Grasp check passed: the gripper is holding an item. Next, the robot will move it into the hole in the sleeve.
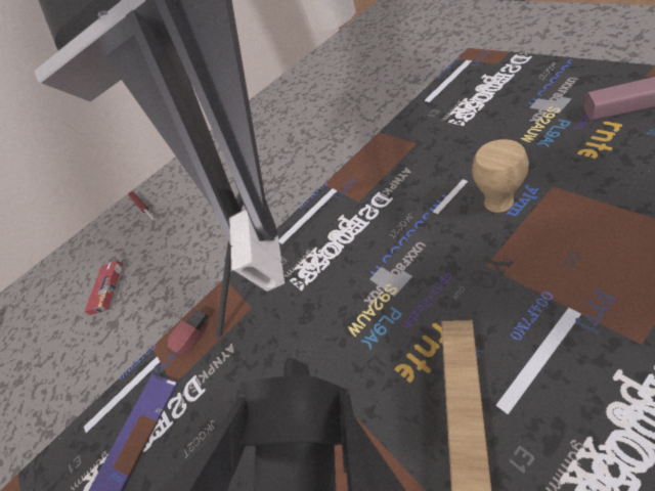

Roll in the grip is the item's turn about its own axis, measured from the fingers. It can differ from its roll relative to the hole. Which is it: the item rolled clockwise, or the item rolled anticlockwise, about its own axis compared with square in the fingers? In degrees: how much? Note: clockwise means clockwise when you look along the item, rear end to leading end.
Anticlockwise, 22.5 degrees
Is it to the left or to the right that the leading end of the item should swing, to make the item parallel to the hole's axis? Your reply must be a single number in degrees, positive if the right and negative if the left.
-8.8
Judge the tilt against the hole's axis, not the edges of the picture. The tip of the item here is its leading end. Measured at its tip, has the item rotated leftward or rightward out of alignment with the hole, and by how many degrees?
Rightward, 8.8°
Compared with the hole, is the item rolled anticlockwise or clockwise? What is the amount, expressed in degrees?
Clockwise, 2.6 degrees
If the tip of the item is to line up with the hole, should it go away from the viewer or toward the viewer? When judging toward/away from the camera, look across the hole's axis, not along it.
Toward
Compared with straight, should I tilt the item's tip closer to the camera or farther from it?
Farther from the camera.
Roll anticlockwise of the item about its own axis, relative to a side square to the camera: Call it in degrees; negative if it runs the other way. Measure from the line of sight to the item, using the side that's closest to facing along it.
27.8
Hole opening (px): [259, 277]
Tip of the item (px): [297, 362]
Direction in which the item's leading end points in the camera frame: [-0.03, -0.87, 0.50]
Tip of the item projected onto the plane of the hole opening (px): [287, 294]
